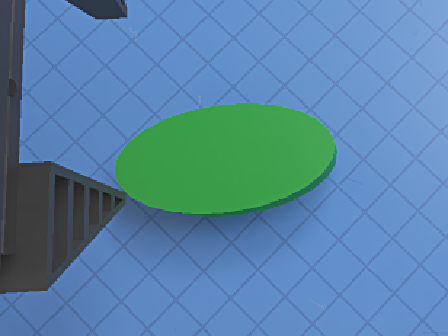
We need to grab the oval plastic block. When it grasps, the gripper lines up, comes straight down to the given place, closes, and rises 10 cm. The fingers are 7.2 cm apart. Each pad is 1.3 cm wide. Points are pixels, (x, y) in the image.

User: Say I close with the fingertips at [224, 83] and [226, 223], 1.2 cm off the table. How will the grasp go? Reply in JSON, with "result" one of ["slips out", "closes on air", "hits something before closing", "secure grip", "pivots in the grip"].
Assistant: {"result": "secure grip"}
